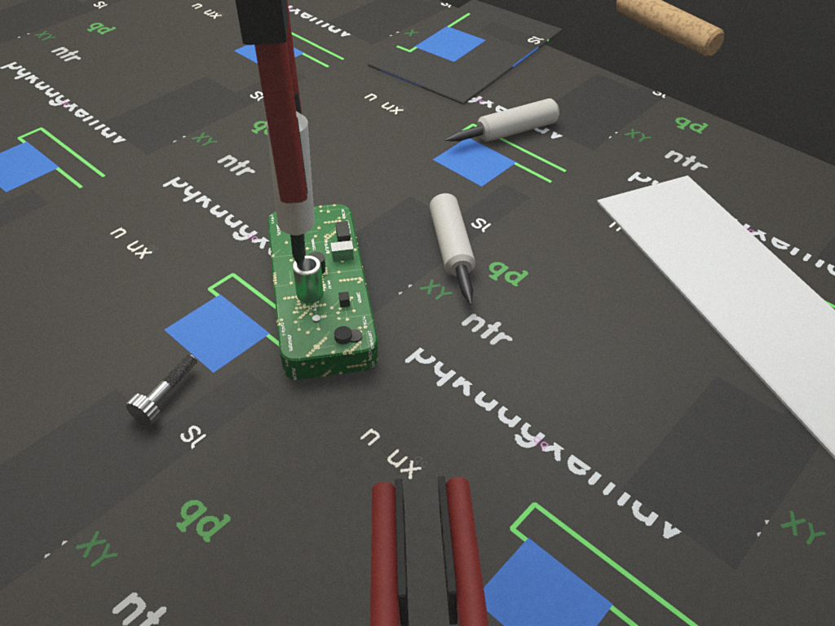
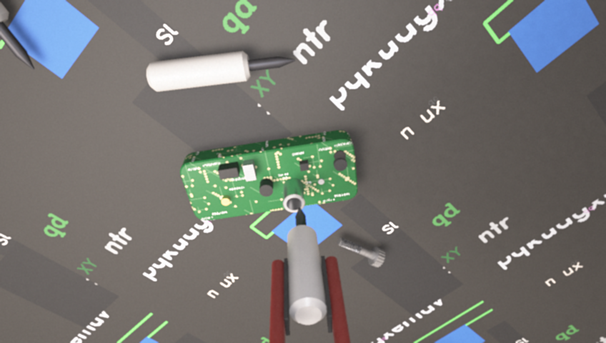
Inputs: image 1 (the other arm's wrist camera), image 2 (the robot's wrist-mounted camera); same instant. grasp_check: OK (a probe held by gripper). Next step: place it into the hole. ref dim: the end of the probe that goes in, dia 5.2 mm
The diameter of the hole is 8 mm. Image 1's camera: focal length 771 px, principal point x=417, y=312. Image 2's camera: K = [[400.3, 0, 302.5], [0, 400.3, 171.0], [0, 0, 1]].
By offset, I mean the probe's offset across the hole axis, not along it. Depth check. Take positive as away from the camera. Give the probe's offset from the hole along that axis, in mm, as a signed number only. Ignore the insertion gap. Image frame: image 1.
-2.5
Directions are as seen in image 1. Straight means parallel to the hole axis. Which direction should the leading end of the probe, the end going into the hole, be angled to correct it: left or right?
right
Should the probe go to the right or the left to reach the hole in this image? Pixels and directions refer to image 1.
The right
